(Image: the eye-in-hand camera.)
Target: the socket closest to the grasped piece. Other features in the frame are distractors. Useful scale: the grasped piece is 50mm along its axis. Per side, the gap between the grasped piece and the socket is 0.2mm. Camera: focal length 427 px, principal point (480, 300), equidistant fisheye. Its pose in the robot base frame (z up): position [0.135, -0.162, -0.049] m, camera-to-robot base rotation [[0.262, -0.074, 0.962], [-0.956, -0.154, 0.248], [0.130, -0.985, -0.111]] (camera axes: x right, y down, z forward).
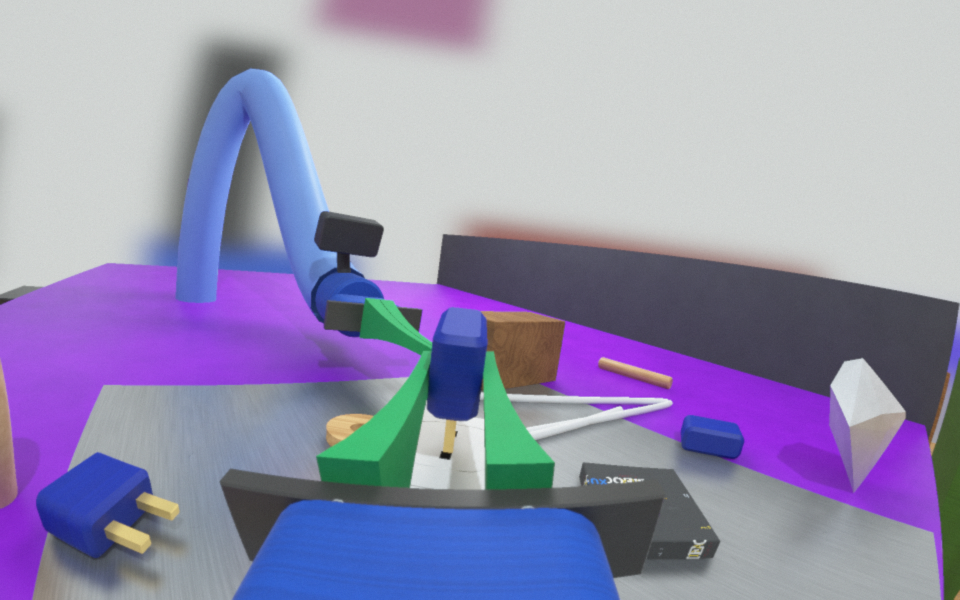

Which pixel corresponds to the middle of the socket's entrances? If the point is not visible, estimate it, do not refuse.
(449, 443)

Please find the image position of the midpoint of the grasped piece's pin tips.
(450, 435)

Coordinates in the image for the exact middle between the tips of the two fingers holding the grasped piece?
(458, 359)

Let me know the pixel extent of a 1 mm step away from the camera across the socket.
1.0

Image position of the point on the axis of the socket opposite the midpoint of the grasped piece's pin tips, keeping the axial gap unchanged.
(450, 436)

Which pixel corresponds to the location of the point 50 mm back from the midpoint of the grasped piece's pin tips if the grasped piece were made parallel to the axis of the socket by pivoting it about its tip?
(464, 318)

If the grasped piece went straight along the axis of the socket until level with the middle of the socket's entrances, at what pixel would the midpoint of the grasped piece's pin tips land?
(449, 442)

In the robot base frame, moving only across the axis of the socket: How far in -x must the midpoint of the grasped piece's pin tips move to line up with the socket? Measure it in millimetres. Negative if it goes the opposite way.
1

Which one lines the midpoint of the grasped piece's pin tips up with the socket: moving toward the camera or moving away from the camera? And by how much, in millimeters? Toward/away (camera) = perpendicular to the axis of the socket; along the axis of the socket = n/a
Toward, 1 mm

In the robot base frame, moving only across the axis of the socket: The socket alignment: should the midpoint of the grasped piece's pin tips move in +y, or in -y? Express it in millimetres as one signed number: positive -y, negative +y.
0

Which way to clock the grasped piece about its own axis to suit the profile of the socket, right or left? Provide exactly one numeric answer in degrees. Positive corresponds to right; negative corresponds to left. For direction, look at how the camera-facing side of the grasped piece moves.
-4

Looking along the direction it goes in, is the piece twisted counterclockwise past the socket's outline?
Yes.

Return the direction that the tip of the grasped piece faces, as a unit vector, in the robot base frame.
[0.09, 0.01, -1.00]

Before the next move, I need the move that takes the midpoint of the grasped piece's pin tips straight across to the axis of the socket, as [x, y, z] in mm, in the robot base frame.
[-0.9, -0.2, 0.0]

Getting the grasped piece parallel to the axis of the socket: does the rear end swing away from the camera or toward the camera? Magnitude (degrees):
Away, 5 deg

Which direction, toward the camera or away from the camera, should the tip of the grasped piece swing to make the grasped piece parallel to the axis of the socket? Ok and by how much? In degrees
Toward, 5 deg

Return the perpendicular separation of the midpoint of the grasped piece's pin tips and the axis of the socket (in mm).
1 mm
